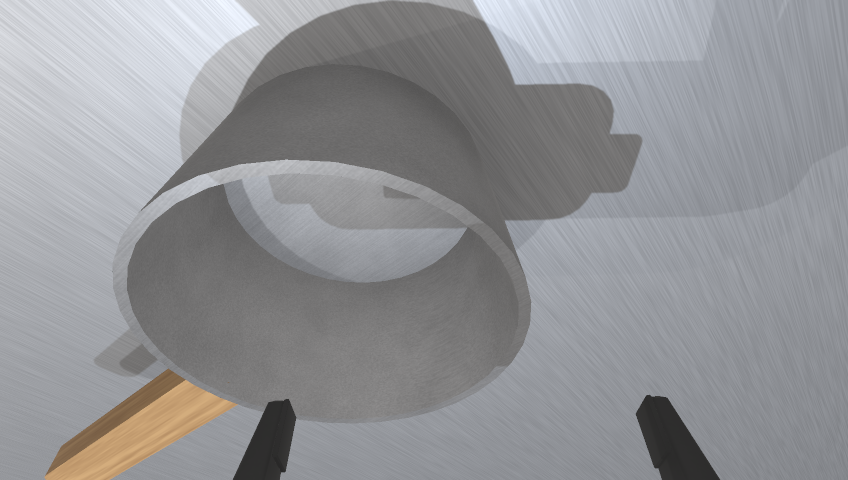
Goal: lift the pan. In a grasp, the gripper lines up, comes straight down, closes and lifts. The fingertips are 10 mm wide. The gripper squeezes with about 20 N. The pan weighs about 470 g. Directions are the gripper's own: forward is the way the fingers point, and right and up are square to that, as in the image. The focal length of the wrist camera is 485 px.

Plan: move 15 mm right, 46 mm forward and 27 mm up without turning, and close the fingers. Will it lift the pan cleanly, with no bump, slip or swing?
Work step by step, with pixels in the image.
Open fingertips: (355, 219) and (666, 215)
Their height above the table: 43 mm
Way in: clear.
The fingers overlap it by 23 mm from their tips.
Width at the pads: 9 mm
Once gripped, the pads press on it about 20° from head-on.
Weight: about 470 g
Center of mass: (326, 253), 65 mm horizontally from the middle of where it's gripped
That's more twist than the pads can resist.
Answer: No
